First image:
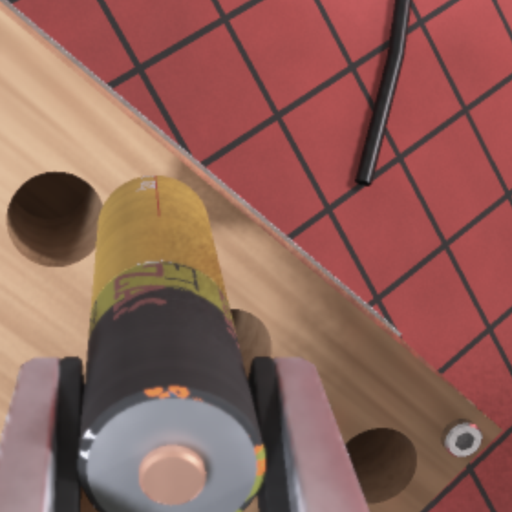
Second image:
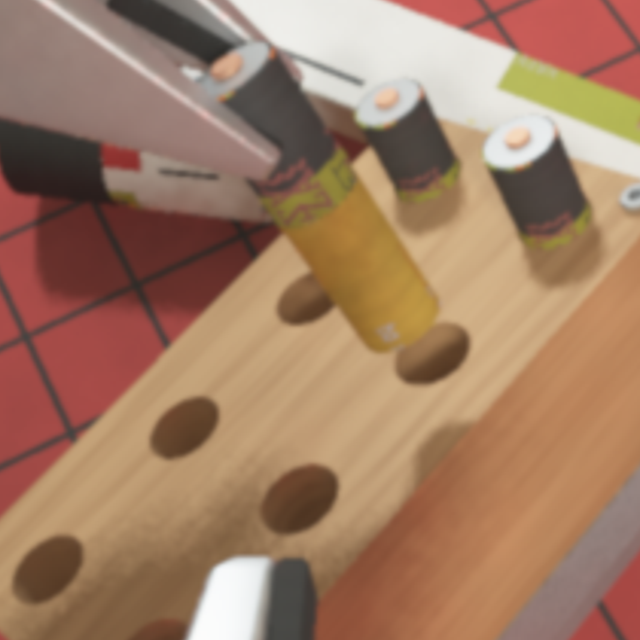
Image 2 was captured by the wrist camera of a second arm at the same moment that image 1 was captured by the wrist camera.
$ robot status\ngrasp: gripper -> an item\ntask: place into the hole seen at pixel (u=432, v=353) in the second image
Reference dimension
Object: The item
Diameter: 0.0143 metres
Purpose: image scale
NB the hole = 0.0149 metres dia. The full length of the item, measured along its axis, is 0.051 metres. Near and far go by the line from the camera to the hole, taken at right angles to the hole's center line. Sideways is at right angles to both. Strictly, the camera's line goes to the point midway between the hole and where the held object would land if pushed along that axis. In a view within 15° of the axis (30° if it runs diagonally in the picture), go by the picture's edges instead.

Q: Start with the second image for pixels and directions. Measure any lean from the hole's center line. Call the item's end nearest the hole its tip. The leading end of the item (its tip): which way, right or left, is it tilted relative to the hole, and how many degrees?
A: Right, 3°
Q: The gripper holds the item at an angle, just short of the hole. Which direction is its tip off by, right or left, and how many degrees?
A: Right, 3 degrees
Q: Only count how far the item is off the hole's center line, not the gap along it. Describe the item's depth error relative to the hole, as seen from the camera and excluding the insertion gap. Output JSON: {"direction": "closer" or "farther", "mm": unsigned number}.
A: {"direction": "closer", "mm": 12.3}
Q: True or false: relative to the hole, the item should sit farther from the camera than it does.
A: True
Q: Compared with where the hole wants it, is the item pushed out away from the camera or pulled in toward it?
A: Pulled in
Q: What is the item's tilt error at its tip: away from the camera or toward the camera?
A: The tip is off by 9° toward the camera.
